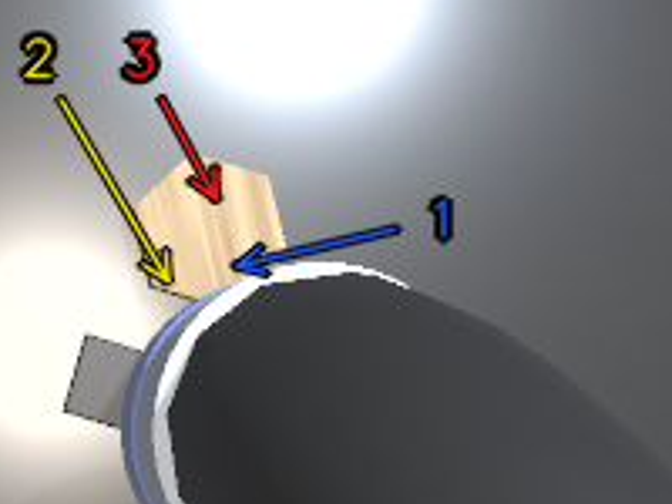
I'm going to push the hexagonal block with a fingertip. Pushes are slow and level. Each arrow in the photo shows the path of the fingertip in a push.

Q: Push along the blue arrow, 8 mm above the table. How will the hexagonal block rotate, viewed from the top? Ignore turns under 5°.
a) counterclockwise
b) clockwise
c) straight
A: b

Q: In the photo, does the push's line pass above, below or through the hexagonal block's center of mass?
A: Below it

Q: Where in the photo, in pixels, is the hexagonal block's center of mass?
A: (208, 232)

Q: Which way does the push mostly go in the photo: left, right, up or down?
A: left
